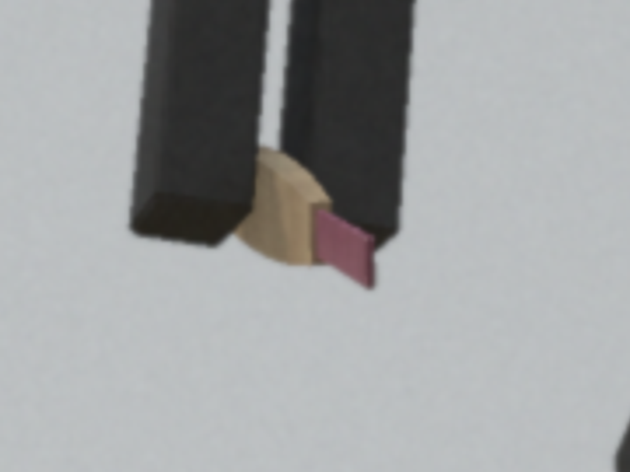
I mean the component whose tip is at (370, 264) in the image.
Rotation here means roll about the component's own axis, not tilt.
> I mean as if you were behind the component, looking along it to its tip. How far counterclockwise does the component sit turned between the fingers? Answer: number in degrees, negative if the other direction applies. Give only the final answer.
-13
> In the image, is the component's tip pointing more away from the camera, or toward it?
toward
